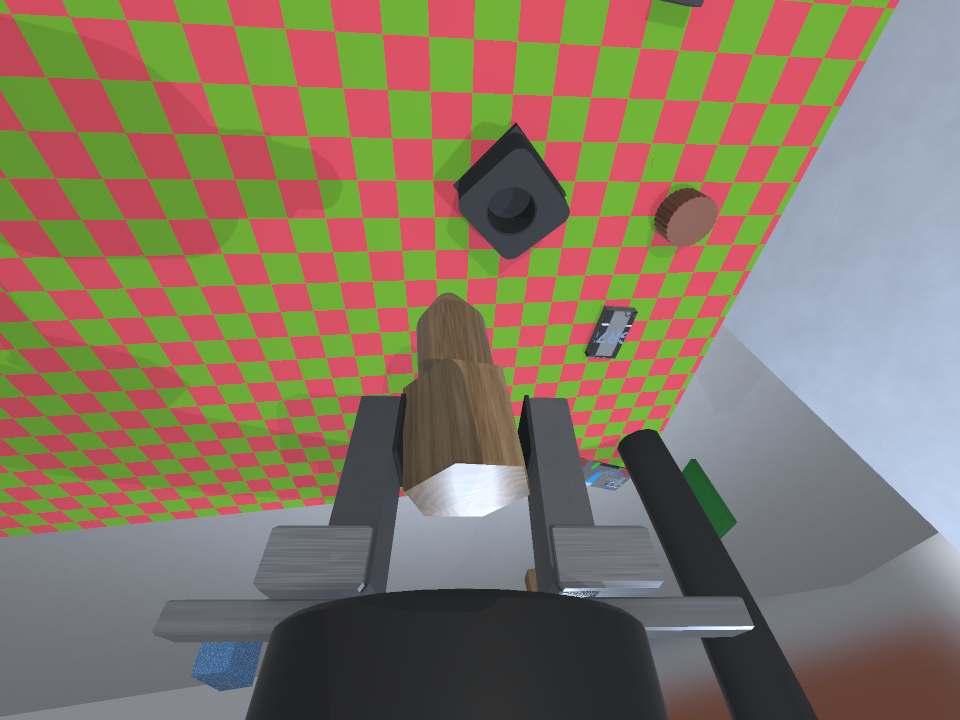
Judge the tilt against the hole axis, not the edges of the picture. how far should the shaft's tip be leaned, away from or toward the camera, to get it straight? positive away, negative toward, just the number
+2°
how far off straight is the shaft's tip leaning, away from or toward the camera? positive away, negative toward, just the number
-2°
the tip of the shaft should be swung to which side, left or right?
right
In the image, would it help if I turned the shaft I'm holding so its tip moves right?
Yes
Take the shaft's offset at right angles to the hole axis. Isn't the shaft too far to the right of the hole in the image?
No
